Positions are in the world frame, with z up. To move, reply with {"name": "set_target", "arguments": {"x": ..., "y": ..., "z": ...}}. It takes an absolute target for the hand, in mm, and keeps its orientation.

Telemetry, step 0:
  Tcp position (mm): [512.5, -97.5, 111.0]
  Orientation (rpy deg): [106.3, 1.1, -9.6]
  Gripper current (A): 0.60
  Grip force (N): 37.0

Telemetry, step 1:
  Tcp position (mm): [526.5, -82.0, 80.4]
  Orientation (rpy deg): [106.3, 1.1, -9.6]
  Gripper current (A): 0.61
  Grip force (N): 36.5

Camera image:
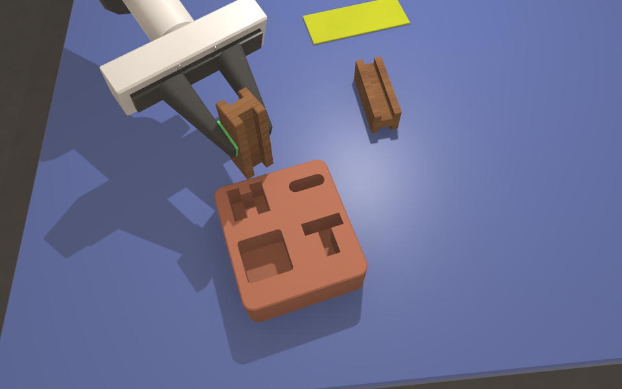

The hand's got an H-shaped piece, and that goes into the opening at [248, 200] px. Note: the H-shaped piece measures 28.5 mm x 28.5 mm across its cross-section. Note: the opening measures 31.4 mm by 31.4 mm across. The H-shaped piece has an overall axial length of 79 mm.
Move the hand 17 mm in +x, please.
{"name": "set_target", "arguments": {"x": 543.5, "y": -82.0, "z": 80.4}}
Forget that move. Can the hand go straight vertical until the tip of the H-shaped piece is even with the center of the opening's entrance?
{"name": "set_target", "arguments": {"x": 526.5, "y": -82.0, "z": 79.1}}
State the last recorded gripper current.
0.61 A
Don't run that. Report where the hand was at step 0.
[512.5, -97.5, 111.0]
